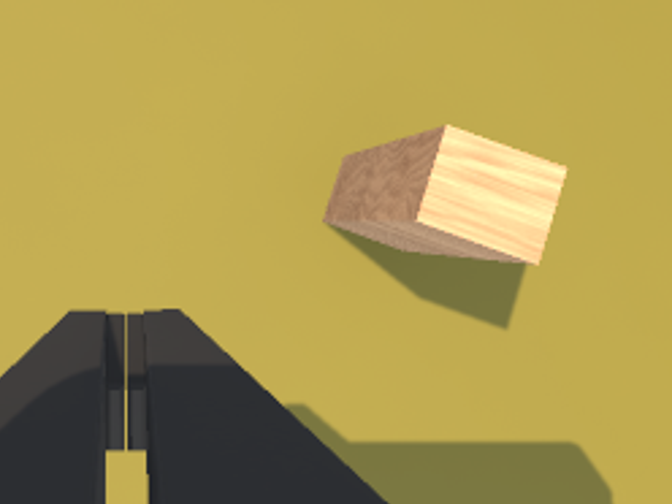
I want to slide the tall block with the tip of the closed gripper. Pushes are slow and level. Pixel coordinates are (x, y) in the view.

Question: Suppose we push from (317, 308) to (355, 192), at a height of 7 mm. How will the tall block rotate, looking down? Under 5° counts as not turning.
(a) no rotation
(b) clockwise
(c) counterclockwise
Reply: b
